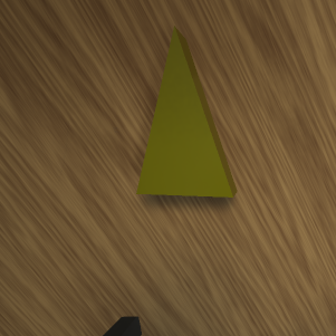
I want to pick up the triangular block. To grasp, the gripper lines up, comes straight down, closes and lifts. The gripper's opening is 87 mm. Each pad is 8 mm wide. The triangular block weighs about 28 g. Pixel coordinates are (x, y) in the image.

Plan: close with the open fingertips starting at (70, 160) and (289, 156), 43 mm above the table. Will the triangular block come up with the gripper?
No
